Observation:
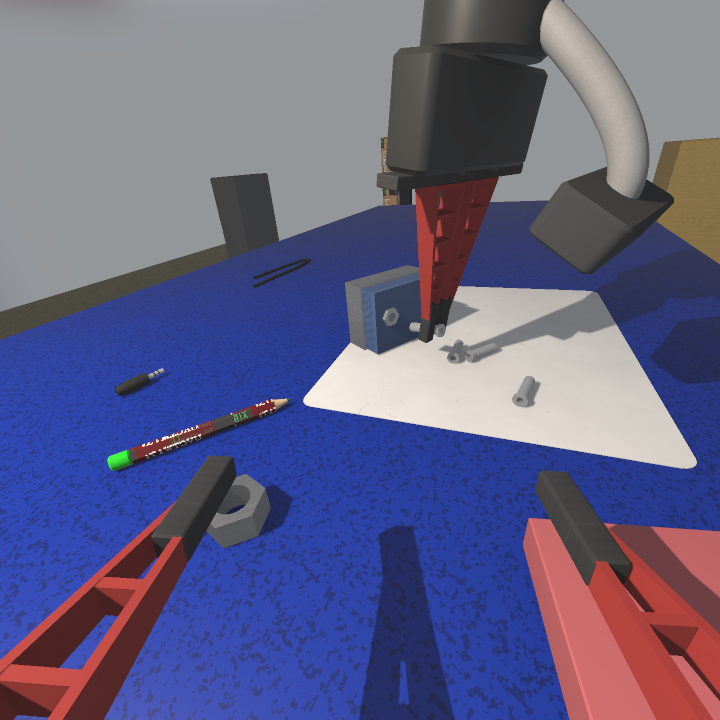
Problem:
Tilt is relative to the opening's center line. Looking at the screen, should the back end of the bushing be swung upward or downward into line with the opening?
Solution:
downward

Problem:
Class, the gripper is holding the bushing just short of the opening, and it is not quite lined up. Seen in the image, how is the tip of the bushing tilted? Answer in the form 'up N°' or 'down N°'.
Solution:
down 11°

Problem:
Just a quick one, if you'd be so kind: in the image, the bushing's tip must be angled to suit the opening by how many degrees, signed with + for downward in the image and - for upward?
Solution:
-11°
